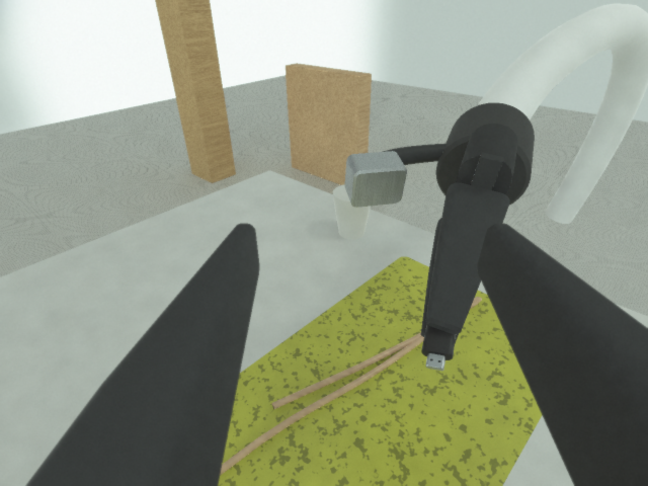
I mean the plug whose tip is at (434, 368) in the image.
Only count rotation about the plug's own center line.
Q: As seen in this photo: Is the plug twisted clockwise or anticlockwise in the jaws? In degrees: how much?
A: Anticlockwise, 14°
